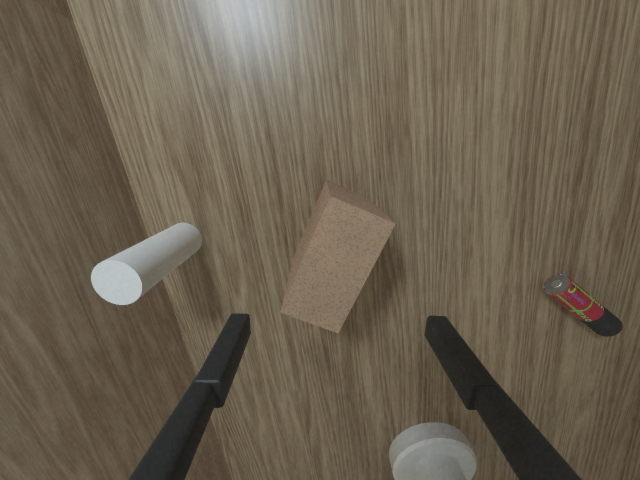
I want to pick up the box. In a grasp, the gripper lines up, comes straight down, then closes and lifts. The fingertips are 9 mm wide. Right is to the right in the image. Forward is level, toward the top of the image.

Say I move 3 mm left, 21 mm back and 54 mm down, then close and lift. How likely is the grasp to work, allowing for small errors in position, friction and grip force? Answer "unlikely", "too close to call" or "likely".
unlikely

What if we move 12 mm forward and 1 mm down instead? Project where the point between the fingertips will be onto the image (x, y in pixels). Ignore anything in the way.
(338, 302)

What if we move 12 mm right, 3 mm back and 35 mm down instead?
(354, 293)

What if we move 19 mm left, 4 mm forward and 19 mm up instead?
(293, 344)

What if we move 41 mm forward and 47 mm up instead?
(353, 302)

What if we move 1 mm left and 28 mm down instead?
(333, 295)

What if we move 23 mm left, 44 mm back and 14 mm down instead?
(294, 376)

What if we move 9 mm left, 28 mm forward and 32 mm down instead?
(319, 246)

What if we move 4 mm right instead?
(347, 325)
